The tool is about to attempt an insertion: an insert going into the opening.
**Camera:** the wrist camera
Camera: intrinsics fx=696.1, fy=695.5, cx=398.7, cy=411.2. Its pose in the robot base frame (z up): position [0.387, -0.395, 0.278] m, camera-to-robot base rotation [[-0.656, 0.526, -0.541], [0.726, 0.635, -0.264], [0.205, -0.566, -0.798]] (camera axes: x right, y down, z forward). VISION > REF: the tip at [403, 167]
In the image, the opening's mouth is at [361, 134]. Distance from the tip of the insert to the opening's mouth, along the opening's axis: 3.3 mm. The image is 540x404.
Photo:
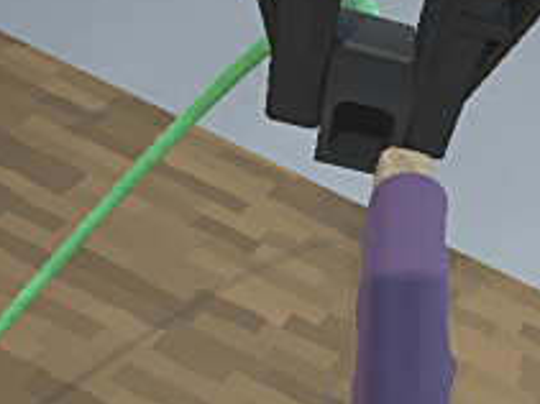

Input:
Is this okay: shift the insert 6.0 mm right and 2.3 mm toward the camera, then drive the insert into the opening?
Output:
Not yet. That move goes the wrong way. Tilt the insert's back end 7° toward the camera, pivoting on its tip. Move the insert 6.0 mm left and 2.3 mm toward the camera. Then guide it straight in.
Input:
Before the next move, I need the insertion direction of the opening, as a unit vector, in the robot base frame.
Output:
[-0.76, -0.65, -0.02]
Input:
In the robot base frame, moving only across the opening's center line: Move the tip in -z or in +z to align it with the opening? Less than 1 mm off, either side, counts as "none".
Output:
+z
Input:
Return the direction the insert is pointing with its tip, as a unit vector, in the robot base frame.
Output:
[-0.73, -0.67, 0.10]
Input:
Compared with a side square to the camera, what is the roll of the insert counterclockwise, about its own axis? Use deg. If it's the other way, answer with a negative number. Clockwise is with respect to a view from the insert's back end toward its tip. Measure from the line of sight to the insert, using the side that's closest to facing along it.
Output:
-14
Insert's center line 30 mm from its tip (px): [400, 351]
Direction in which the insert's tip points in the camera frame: [0.01, -0.87, 0.50]
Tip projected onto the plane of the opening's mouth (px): [404, 153]
